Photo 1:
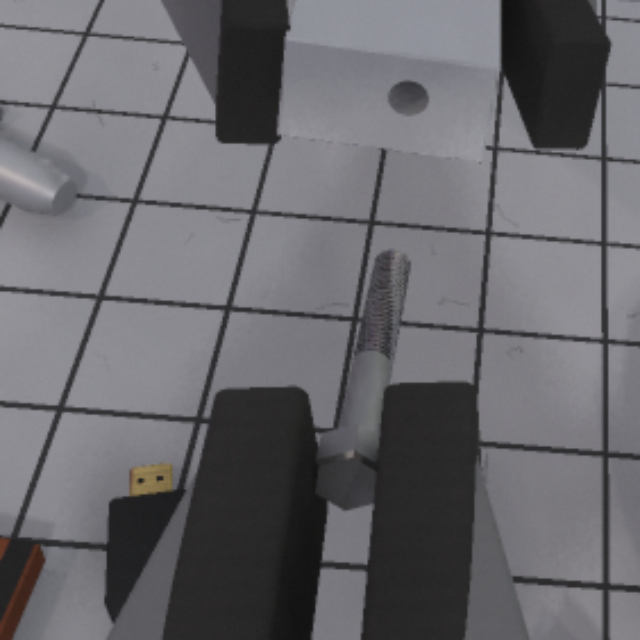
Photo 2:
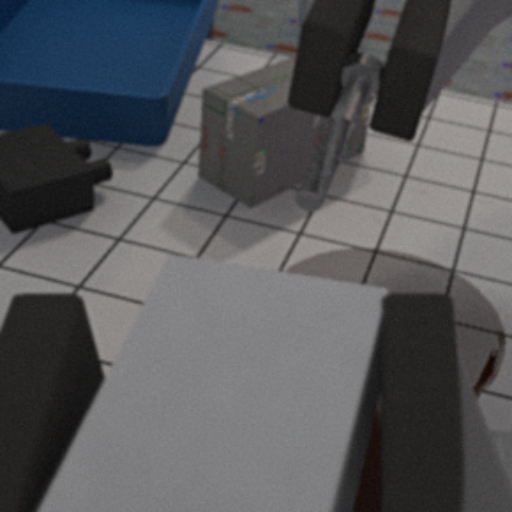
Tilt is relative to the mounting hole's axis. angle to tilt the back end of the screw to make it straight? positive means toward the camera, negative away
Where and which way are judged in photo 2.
-3°

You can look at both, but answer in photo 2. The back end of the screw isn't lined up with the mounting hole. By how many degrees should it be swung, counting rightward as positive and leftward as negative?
-2°

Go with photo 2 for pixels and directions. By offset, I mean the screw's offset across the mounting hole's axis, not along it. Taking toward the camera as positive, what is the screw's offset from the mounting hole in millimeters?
-6.2 mm

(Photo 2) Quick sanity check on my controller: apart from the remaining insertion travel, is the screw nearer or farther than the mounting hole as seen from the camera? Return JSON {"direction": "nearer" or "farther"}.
{"direction": "farther"}

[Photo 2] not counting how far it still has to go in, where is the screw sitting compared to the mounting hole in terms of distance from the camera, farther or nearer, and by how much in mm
farther, 6.2 mm
